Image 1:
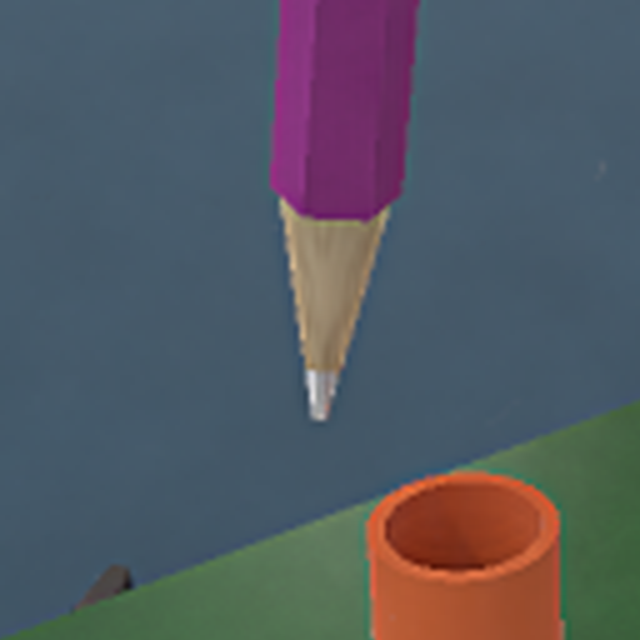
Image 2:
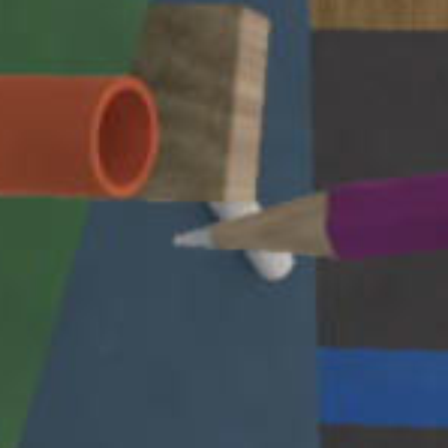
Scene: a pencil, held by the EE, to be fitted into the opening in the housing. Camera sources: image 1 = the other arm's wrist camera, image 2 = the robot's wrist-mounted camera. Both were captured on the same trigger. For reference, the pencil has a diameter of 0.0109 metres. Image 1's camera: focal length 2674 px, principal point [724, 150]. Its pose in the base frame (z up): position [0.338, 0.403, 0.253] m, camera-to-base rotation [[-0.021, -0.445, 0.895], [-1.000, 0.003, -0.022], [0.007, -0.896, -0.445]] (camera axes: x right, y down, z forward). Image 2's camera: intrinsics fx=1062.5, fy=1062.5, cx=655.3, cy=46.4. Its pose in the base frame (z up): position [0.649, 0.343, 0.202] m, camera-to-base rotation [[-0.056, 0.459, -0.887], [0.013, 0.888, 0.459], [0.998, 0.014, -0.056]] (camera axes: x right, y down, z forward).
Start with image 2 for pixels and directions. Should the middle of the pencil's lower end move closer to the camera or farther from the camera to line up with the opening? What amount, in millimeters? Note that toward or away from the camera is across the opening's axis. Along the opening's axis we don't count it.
Closer, 2.2 mm
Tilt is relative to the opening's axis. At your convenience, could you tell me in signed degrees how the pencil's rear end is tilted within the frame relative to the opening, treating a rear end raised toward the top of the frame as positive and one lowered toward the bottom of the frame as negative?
+8°
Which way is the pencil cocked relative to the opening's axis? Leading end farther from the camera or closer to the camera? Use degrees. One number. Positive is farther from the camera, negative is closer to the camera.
+2
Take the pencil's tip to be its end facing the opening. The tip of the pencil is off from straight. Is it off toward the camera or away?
away
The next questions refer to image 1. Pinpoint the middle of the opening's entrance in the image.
[463, 525]
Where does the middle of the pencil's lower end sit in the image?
[319, 417]
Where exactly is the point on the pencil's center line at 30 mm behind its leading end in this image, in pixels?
[341, 116]
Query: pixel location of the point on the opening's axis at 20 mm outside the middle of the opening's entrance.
[454, 323]
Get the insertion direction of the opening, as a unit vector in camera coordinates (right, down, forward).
[-0.01, 0.90, 0.44]
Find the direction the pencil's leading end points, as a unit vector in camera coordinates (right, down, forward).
[-0.13, 0.86, 0.49]
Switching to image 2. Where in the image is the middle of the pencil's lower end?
[175, 240]
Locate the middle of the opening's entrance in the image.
[126, 137]
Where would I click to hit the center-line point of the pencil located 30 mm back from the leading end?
[389, 216]
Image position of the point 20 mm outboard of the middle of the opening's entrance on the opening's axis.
[269, 139]
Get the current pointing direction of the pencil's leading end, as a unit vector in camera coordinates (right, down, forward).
[-0.99, 0.12, 0.06]
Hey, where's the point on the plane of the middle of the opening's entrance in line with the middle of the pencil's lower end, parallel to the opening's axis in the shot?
[125, 239]
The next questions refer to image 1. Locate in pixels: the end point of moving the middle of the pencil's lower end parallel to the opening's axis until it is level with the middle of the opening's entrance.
[324, 485]
